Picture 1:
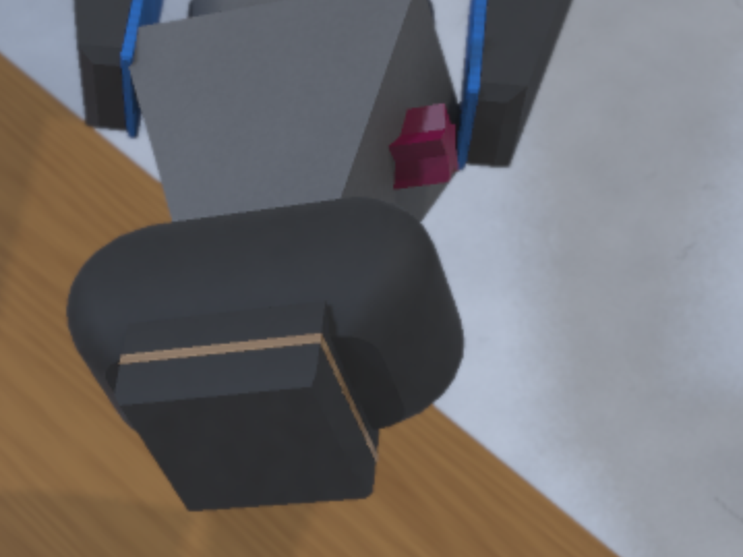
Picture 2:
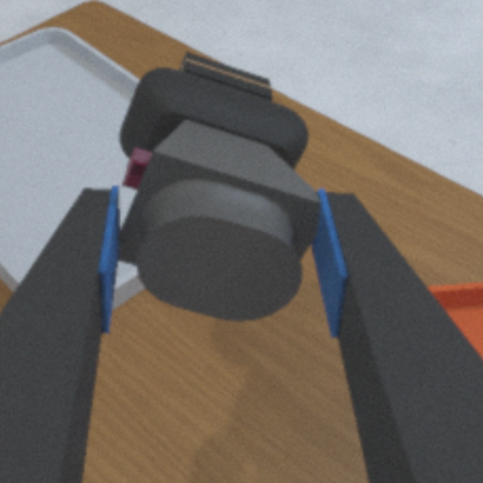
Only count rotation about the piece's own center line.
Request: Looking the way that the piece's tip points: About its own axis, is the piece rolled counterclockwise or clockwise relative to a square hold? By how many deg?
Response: Clockwise, 19°
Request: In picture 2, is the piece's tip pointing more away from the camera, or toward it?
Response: Away
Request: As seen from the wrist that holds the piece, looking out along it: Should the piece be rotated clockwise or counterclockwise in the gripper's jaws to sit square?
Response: Counterclockwise
